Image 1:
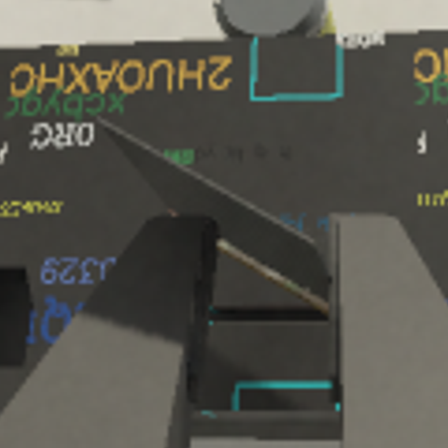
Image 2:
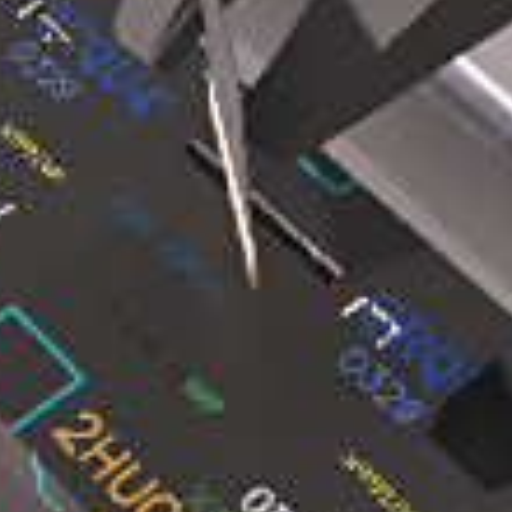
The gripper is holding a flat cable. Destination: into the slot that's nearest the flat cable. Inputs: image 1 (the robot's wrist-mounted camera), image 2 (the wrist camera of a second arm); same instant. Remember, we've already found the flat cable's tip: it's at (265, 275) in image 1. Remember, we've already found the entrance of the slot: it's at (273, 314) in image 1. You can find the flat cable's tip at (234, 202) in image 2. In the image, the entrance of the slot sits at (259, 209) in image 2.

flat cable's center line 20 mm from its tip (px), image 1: (238, 234)
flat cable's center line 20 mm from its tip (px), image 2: (225, 101)
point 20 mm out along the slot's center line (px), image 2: (255, 110)
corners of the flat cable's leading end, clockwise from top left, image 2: (213, 122), (218, 121), (257, 287), (252, 288)
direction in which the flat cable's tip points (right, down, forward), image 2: [0.10, 0.61, 0.79]
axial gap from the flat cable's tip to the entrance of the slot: 6 mm
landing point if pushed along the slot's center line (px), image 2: (236, 229)
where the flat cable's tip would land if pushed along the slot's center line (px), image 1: (272, 283)

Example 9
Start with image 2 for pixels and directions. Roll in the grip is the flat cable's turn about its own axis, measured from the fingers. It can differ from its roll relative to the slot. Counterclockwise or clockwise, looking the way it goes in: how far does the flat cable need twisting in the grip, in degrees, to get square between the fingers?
counterclockwise, 30.8 degrees

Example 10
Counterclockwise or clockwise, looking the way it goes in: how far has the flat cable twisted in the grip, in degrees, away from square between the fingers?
clockwise, 30.8 degrees

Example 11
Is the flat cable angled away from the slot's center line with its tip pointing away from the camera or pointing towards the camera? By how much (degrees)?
0.6° away

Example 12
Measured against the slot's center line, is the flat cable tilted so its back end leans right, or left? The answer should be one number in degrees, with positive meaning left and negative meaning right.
1.4

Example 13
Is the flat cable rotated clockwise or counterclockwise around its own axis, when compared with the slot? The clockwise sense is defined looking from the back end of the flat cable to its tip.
clockwise

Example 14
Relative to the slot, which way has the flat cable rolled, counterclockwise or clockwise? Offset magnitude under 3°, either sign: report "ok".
clockwise

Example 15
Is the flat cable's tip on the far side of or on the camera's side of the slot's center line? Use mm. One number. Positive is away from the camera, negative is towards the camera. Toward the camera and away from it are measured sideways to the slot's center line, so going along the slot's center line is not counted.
-3

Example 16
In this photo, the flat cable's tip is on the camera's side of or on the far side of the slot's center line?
camera's side

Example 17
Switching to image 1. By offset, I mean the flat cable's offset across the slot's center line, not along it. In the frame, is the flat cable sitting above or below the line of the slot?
Above

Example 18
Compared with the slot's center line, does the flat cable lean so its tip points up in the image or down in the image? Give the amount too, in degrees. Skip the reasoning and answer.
1.5° down
